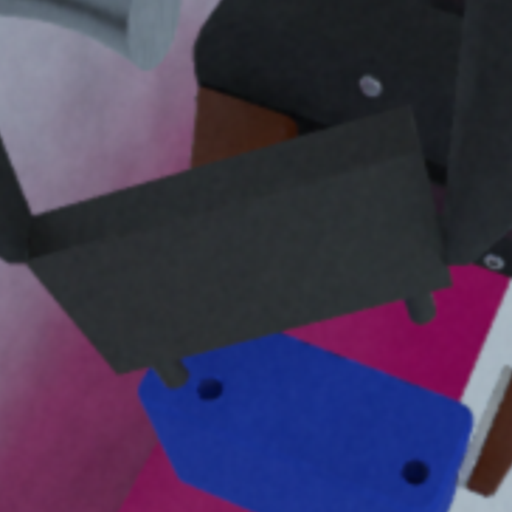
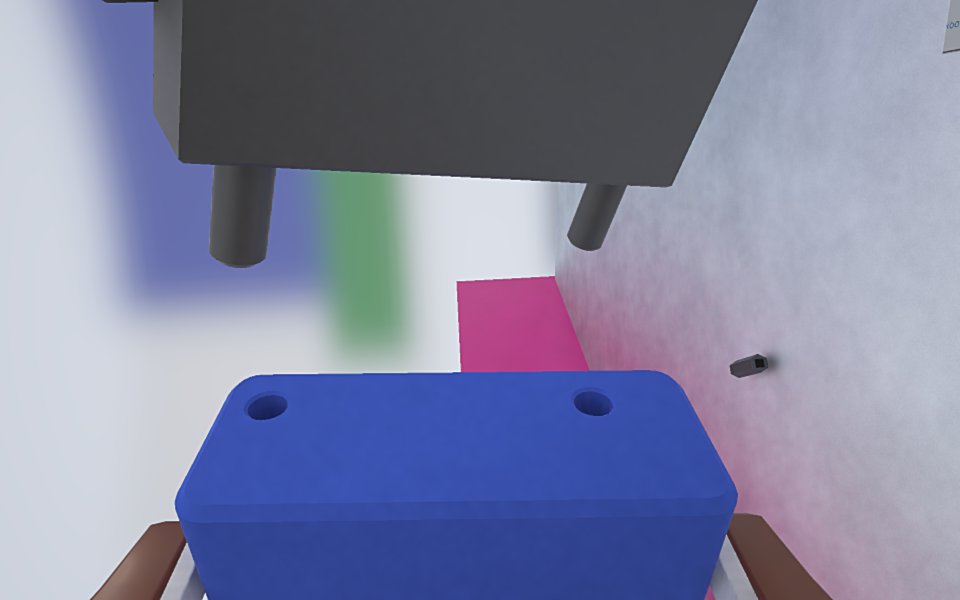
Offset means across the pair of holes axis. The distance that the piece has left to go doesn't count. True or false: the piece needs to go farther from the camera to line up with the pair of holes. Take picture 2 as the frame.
True
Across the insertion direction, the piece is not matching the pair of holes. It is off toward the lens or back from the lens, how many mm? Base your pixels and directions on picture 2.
Toward the lens, 2.9 mm.
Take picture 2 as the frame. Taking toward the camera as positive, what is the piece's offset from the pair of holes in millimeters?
2.9 mm
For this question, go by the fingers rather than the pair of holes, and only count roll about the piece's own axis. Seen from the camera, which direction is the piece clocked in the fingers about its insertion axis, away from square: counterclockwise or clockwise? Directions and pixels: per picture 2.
counterclockwise
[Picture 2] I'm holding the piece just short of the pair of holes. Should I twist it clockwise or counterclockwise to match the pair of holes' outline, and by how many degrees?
Clockwise, 32 degrees.
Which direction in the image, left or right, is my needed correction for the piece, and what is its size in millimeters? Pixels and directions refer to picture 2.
Left, 2.0 mm
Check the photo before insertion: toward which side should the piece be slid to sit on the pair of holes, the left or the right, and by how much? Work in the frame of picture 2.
The left, 2.0 mm
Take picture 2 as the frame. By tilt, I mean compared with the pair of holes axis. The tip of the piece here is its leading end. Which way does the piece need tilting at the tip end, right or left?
Right
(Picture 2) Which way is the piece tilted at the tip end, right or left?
Left
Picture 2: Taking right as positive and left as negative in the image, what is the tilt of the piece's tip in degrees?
-15°
